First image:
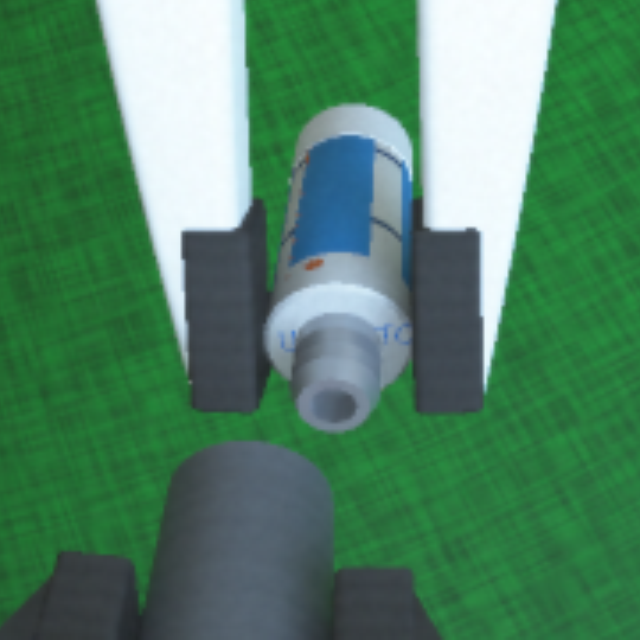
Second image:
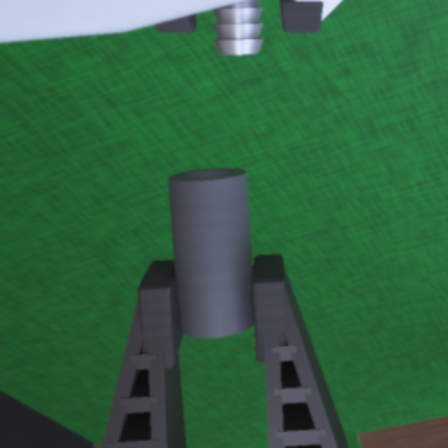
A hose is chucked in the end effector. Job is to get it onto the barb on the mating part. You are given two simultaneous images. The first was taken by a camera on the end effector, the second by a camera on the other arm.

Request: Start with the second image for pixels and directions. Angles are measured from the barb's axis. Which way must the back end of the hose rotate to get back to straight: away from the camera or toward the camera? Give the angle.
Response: Away from the camera, 5°
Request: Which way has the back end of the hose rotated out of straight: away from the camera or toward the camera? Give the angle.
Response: Toward the camera, 5°
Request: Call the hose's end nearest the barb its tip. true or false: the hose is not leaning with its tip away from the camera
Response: false
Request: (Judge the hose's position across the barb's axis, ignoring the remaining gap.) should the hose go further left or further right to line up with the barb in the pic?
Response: further right
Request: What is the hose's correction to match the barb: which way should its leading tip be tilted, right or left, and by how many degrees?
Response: Right, 3 degrees
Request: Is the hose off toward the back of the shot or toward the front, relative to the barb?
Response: Toward the front
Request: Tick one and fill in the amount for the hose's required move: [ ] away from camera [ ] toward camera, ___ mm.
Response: Away from camera, 5.6 mm
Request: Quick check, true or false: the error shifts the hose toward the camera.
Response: True
